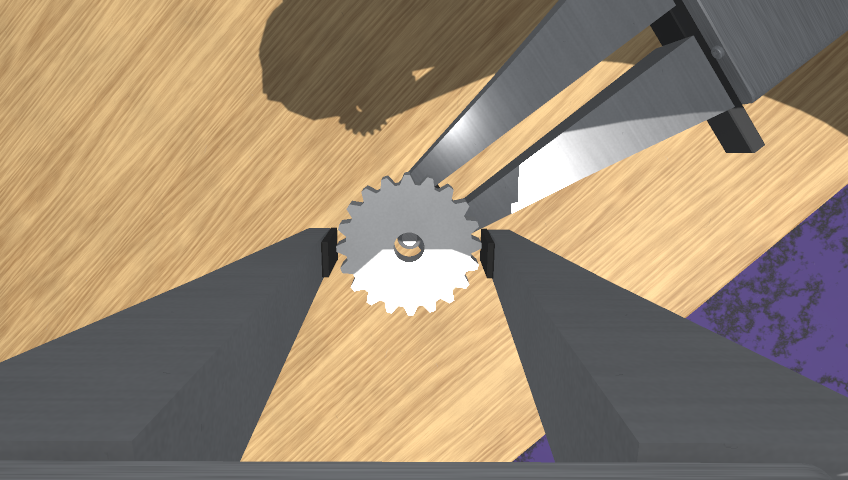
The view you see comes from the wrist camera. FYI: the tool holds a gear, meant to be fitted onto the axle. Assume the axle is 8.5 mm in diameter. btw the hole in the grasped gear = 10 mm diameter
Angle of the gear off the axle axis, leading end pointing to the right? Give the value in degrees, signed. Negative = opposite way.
0
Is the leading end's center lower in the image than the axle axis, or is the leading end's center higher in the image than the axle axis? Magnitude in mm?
Lower, 1 mm
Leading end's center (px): (409, 242)
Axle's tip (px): (409, 238)
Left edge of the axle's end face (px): (401, 238)
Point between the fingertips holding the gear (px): (409, 243)
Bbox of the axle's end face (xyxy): [401, 230, 417, 245]
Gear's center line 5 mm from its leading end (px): (409, 245)
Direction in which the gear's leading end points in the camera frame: [-0.02, -0.24, 0.97]
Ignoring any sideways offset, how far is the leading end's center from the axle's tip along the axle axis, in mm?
Hard to tell when looking along the axis: probably 0 to 9 mm. A side view would settle it.
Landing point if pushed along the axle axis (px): (409, 241)
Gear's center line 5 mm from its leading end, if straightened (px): (409, 245)
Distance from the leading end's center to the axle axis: 1 mm
